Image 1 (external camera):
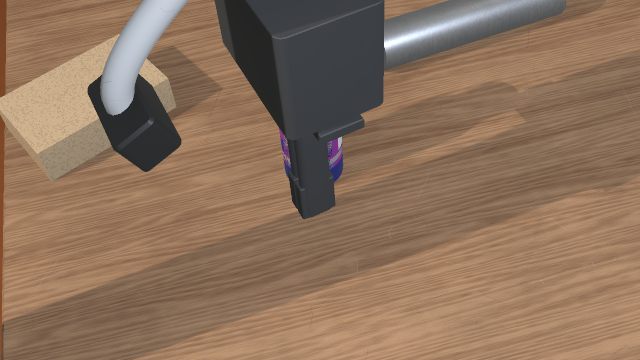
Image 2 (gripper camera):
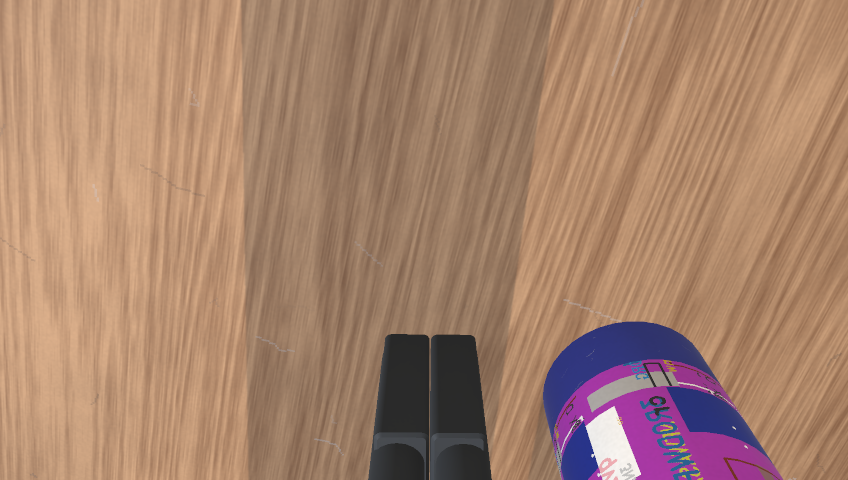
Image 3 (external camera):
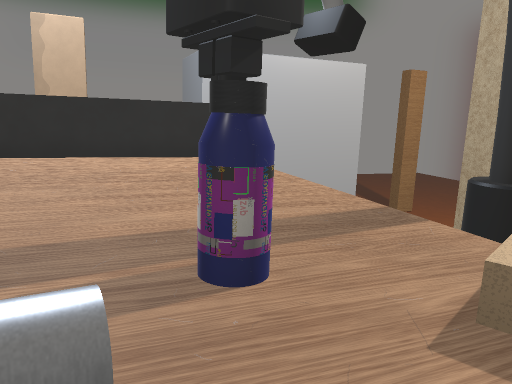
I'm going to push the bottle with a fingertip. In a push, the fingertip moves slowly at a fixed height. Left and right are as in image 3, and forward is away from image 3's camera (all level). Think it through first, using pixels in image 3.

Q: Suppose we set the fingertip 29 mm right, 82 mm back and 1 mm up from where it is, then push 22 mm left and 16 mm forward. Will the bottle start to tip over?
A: Center of mass: (235, 190)
Path: (277, 244) to (230, 232)
The push is 27 mm up, and the edge of the base is 19 mm past the center of mass.
Tipping takes table friction over about 0.7, and most tables have less.
Answer: No
